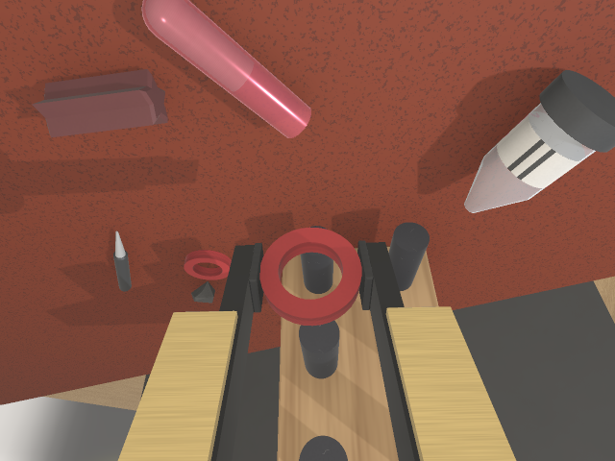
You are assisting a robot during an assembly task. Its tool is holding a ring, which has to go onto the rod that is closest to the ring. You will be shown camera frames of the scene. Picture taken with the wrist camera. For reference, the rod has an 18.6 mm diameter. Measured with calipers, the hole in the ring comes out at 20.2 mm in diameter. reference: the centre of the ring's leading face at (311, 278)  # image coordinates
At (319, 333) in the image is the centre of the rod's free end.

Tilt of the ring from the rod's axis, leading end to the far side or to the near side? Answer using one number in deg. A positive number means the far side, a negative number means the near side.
0

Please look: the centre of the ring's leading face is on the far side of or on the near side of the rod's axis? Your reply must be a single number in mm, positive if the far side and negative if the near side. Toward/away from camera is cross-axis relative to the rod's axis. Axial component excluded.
-1

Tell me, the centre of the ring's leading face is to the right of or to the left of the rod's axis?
left

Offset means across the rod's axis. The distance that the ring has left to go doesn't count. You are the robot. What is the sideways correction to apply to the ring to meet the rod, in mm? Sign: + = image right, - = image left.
+1 mm

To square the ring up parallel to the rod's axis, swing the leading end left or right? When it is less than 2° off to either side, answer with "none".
none

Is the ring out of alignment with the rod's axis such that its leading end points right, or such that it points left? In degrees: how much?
0°
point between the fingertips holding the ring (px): (310, 257)
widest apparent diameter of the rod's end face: 41 px
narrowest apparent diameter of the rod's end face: 40 px
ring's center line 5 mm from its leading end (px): (310, 271)
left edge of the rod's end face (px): (298, 334)
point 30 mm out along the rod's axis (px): (317, 306)
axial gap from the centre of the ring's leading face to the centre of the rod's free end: 55 mm
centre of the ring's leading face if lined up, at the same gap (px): (315, 276)
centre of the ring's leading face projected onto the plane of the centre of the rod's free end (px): (316, 334)
